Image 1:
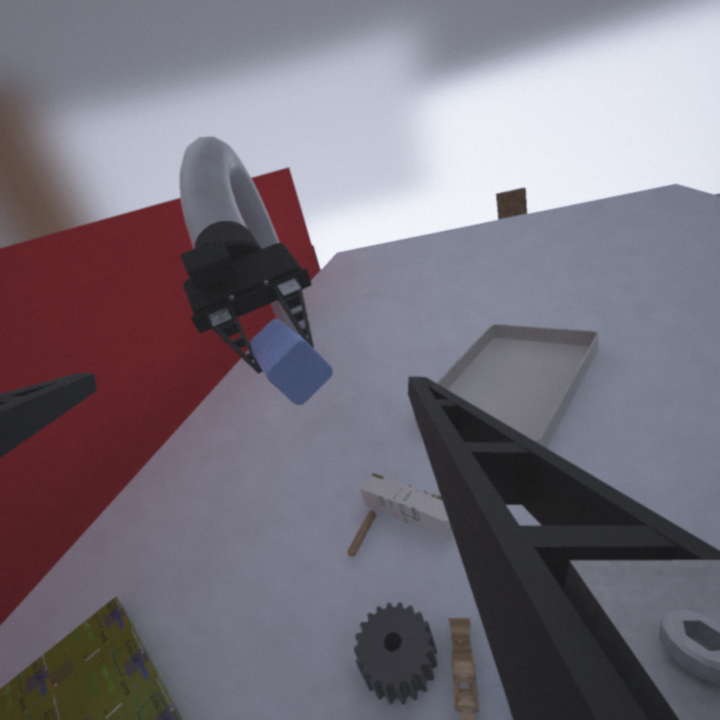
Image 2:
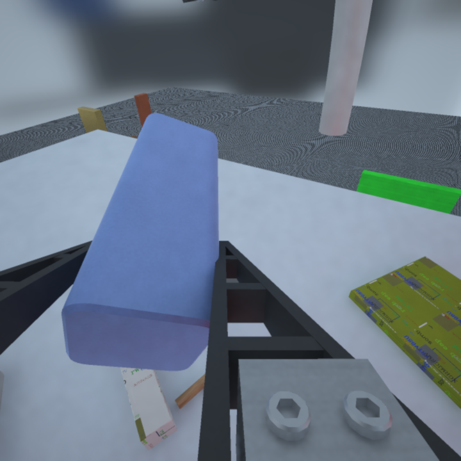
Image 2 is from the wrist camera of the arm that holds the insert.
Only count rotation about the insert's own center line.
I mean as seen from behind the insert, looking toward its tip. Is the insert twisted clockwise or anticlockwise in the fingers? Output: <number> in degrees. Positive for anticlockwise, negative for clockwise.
-20
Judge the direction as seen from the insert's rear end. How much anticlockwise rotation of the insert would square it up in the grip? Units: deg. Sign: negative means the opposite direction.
+20
